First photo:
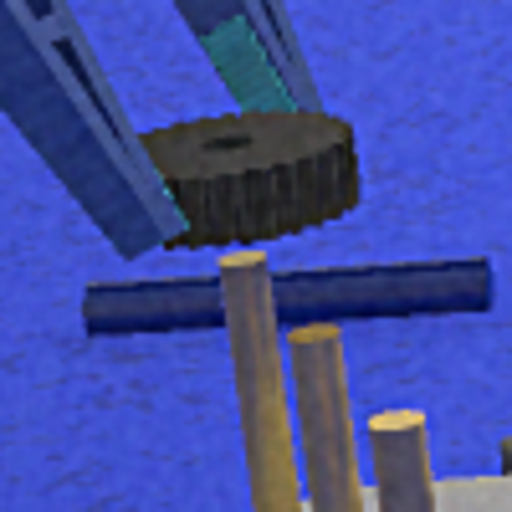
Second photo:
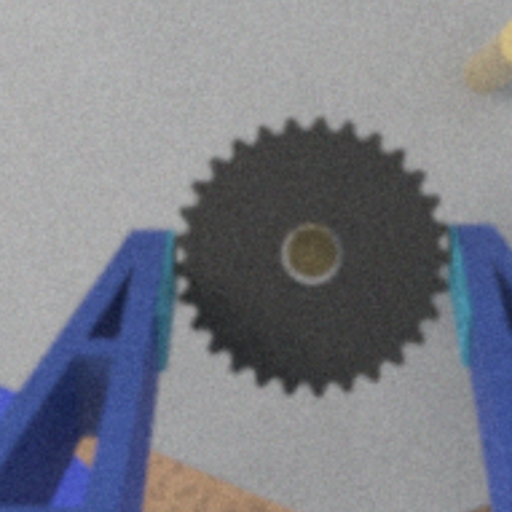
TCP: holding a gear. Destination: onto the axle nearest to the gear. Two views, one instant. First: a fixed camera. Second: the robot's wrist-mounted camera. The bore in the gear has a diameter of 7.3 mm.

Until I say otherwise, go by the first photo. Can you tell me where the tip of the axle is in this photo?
(242, 258)

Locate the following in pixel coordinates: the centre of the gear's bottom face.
(235, 212)

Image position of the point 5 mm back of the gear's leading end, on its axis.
(230, 175)

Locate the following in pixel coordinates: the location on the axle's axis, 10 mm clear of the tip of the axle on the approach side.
(232, 184)

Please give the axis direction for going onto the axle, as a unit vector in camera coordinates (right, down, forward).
[0.11, 0.96, 0.28]

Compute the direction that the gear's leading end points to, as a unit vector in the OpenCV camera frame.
[0.11, 0.96, 0.28]

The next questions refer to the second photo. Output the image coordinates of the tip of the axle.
(312, 252)

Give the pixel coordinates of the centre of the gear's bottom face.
(312, 254)

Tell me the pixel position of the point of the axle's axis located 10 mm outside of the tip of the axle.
(312, 255)

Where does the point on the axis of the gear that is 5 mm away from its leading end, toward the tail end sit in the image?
(312, 255)

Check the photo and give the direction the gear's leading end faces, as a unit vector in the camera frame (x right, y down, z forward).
[0.01, 0.03, 1.00]

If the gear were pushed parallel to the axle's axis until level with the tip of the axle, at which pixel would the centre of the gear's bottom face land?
(312, 252)

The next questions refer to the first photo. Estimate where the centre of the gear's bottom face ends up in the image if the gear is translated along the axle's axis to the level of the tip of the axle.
(242, 258)
